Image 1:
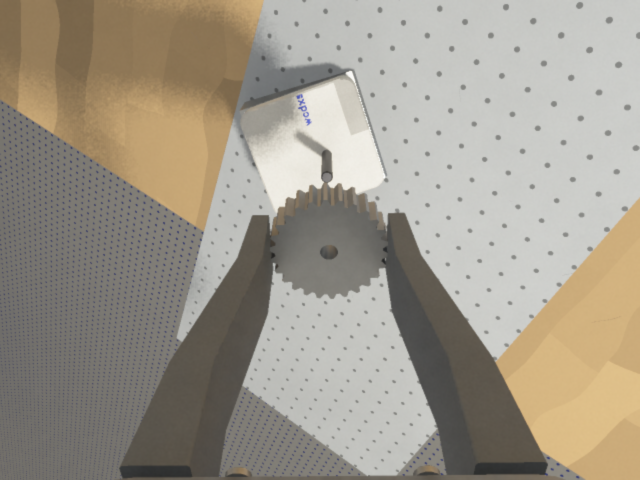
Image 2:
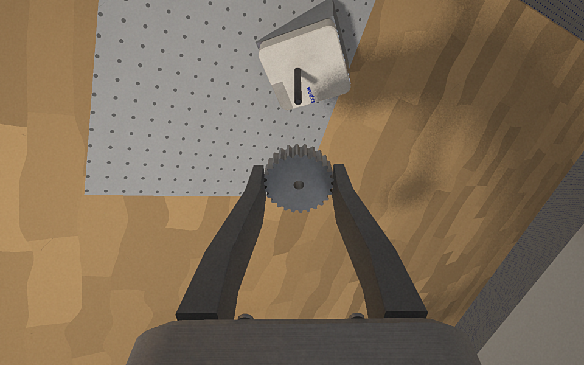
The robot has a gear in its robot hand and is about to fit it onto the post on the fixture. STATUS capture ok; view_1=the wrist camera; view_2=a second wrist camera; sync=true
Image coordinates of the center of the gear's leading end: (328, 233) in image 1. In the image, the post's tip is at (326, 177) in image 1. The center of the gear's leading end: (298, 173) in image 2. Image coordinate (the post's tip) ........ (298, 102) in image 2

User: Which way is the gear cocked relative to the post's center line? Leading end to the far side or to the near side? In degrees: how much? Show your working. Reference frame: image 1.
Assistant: If it were straight, the gear would be seen about 21° from end-on
It's seen about 33° from end-on
Its tail end leans 33 - 21 = 12° to the far side, so its leading end points to the near side
Answer: 12° to the near side

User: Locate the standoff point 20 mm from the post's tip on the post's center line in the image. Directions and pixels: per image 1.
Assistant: (326, 189)

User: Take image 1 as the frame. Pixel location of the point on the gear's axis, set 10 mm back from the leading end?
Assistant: (328, 248)

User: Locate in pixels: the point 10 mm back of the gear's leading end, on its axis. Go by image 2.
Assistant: (298, 183)

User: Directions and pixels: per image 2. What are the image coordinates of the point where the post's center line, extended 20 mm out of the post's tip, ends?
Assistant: (298, 117)

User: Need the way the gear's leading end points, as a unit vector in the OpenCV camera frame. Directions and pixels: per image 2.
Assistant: [0.01, -0.55, 0.83]

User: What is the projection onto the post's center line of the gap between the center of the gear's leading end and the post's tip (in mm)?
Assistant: 76.7

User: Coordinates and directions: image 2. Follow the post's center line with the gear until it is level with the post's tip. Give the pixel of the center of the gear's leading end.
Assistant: (297, 102)

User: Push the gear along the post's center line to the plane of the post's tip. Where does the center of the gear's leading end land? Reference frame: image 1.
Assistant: (328, 177)
